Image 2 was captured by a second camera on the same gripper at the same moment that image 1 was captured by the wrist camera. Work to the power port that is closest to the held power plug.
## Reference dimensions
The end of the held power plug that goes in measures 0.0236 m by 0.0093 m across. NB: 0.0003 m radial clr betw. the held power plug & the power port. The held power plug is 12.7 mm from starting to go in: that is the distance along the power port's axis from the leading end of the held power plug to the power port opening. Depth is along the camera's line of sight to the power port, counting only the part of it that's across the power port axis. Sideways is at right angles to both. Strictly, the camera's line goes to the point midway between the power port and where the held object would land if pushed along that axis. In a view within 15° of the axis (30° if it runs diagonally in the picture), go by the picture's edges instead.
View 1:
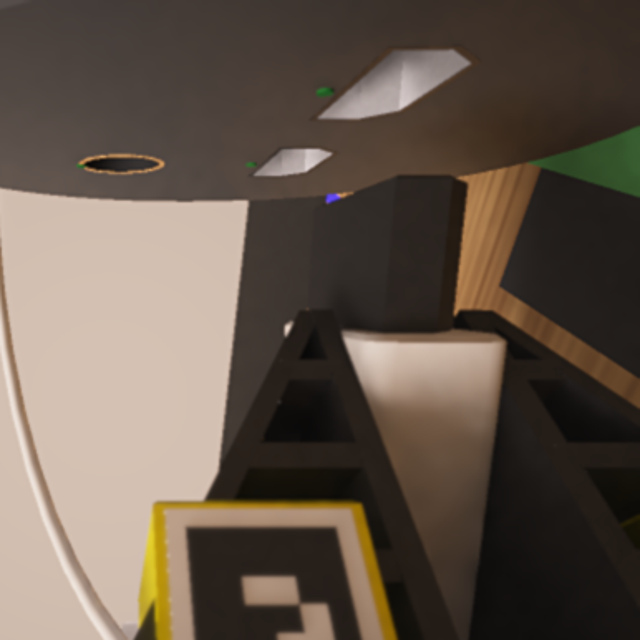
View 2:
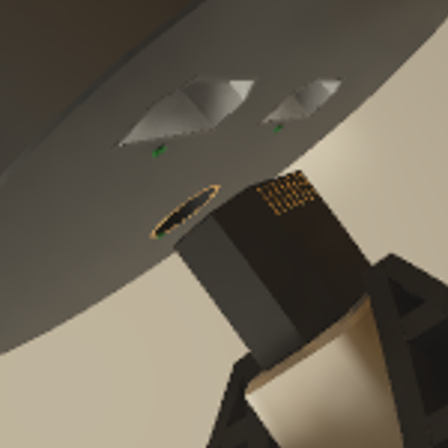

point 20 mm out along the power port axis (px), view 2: (304, 242)
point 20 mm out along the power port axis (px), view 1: (375, 258)
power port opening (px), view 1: (389, 89)
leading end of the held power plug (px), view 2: (247, 201)
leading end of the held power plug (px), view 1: (387, 193)
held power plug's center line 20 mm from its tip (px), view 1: (373, 360)
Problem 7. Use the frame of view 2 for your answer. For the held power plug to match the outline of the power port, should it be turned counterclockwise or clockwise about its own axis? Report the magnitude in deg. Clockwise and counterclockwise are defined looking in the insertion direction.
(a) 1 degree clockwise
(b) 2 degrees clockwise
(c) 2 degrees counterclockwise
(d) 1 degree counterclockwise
c
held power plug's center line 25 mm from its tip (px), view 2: (379, 384)
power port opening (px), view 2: (198, 108)
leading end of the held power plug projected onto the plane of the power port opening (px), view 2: (177, 115)
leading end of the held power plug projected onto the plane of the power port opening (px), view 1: (397, 78)
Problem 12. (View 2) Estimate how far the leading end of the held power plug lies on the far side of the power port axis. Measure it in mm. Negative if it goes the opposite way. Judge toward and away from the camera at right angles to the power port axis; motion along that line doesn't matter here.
-3
